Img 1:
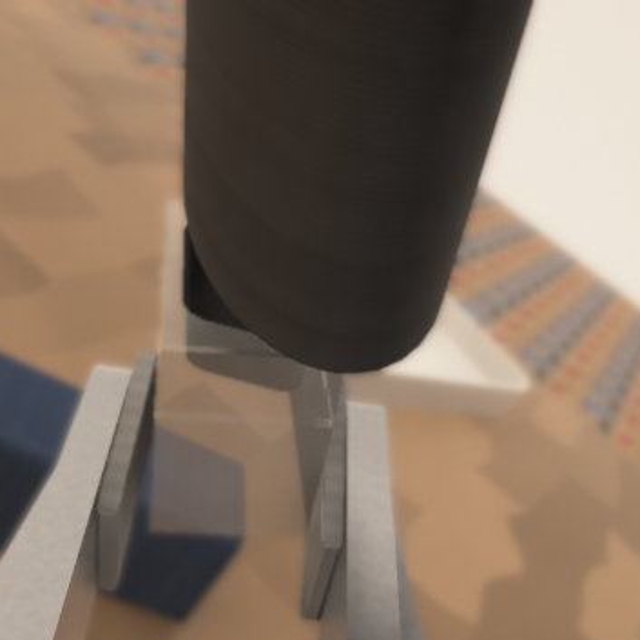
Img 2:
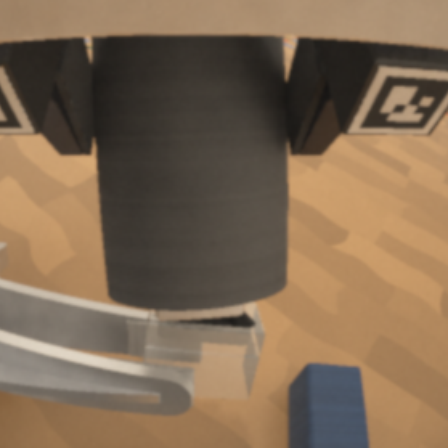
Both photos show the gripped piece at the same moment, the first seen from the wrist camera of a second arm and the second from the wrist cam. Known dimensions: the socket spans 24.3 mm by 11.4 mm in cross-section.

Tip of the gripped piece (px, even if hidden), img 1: (302, 254)
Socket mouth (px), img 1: (246, 267)
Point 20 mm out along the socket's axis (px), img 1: (271, 62)
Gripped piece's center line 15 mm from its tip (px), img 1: (323, 111)
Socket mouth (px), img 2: (206, 312)
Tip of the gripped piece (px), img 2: (199, 310)
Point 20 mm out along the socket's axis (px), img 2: (217, 243)
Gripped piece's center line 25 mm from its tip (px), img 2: (195, 215)
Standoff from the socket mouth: 3.2 mm
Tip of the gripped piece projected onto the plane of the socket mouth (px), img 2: (197, 321)
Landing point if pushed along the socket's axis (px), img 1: (297, 283)
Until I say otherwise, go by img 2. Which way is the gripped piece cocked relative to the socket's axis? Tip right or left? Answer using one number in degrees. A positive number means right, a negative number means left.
10
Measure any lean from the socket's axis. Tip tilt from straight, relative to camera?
2° toward the camera.
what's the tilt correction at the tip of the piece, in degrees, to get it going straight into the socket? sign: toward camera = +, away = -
-2°
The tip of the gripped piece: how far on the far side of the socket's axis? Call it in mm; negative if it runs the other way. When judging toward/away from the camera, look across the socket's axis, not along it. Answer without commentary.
-5.2
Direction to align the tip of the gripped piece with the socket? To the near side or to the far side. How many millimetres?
5.2 mm to the far side
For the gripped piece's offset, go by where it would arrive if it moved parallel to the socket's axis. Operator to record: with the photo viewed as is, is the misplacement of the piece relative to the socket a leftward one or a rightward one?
Leftward
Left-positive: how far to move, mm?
-1.8 mm
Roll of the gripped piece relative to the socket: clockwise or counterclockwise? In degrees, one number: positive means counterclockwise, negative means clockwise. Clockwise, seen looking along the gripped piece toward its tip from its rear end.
4
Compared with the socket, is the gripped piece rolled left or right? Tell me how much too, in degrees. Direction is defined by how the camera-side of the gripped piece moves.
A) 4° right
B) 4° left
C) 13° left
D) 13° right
A
